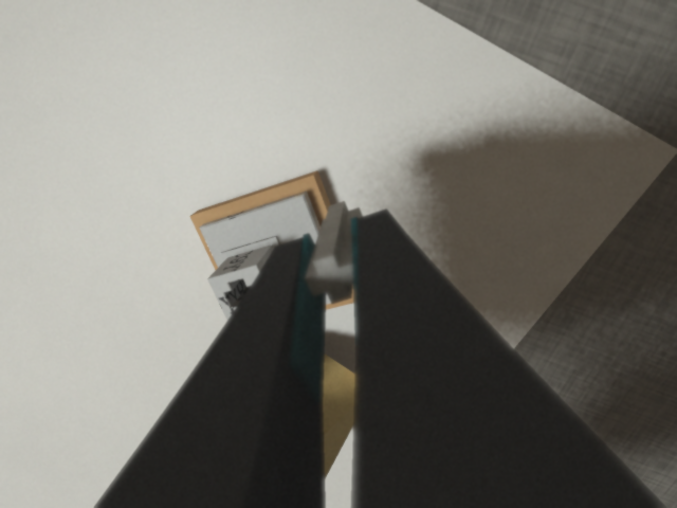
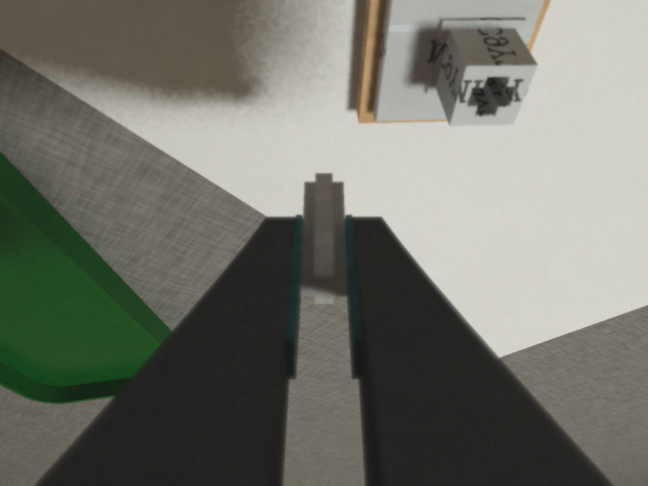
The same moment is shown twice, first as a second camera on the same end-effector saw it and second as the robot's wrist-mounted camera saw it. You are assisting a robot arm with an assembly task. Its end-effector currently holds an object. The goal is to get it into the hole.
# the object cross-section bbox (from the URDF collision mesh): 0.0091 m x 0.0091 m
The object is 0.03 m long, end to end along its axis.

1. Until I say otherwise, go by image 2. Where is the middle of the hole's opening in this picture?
(491, 97)
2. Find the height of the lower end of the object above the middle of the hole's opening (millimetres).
12
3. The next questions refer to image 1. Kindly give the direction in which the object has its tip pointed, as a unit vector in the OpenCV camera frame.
[0.08, -0.42, 0.91]
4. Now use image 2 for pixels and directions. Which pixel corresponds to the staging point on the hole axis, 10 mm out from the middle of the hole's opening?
(504, 124)
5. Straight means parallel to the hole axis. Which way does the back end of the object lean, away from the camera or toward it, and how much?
Toward the camera, 5 degrees.
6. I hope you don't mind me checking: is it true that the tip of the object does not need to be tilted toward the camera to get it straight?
No
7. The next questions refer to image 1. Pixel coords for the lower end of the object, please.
(343, 220)
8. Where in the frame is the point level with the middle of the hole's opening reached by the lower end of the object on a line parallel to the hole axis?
(350, 206)
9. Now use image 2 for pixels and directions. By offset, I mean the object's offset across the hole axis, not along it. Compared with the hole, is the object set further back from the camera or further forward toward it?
Further back
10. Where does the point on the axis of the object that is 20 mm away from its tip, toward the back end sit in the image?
(323, 251)
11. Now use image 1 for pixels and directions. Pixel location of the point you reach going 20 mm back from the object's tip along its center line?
(336, 256)
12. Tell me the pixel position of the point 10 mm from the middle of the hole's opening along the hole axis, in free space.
(230, 313)
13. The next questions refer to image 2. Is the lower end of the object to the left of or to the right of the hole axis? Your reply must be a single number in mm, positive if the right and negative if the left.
-42
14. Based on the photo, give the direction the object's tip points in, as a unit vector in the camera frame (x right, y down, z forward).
[0.00, -0.74, 0.67]
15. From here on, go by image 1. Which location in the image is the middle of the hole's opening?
(242, 296)
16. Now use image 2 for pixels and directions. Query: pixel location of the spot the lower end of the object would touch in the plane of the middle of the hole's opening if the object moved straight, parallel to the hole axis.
(321, 155)
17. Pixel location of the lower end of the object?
(323, 187)
